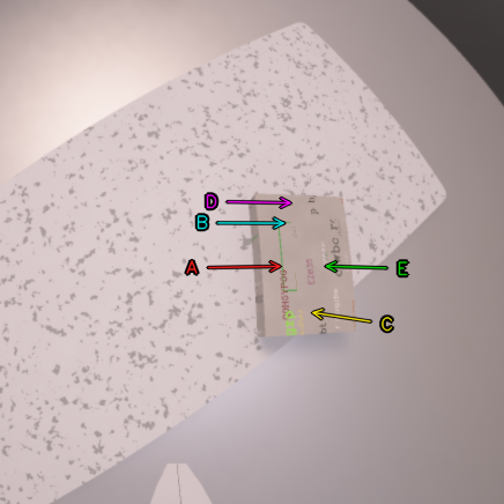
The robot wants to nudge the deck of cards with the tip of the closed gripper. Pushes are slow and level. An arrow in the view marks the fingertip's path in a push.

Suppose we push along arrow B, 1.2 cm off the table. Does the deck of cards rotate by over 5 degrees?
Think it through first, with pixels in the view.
The push goes from (217, 222) to (283, 223).
In the view, it goes mostly right.
The center of mass is at (303, 264).
The push's line passes above the center of mass.
Pushing right, above the center of mass, turns it clockwise.
Answer: Yes.
